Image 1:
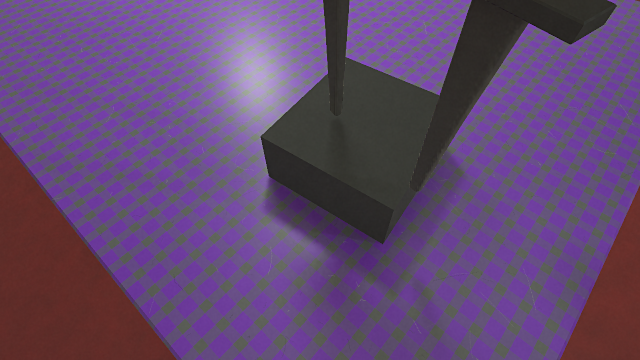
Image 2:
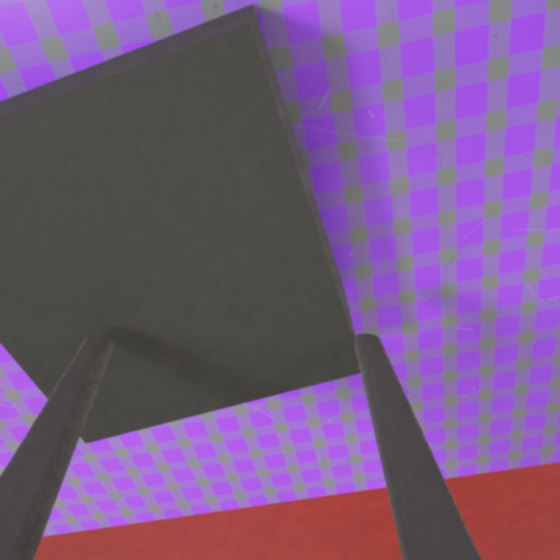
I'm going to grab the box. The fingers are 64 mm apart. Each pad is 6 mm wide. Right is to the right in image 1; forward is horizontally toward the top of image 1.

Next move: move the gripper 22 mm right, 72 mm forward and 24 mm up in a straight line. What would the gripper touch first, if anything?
Nothing
